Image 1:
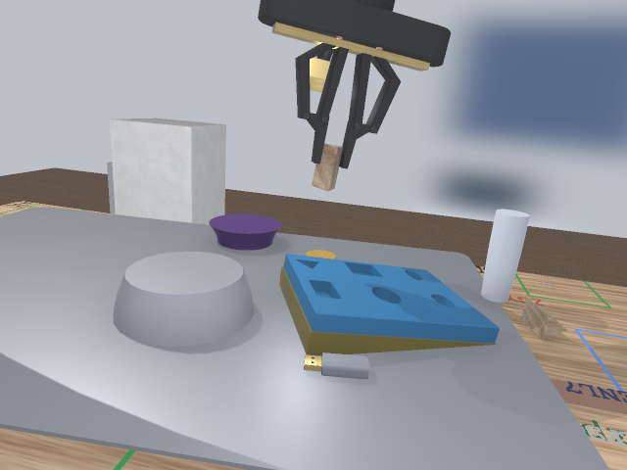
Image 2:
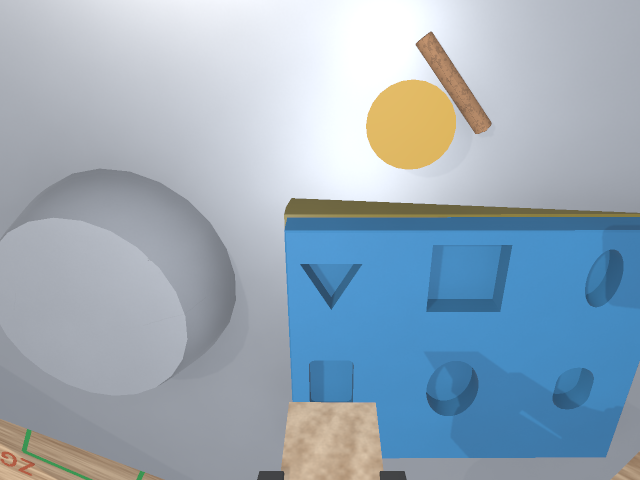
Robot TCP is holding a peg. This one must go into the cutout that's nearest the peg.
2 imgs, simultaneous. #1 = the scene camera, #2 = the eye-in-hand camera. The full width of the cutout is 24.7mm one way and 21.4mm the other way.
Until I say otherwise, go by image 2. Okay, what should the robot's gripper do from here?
It's lined up and straight, so push it straight in.
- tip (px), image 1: (324, 188)
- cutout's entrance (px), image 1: (308, 263)
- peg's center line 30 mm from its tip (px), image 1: (331, 155)
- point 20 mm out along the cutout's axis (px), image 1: (313, 242)
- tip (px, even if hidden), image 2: (332, 418)
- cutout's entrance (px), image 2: (331, 279)
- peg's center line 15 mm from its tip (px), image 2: (332, 469)
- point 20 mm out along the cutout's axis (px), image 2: (331, 307)
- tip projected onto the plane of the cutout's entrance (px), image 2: (331, 280)
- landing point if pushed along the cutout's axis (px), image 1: (308, 263)
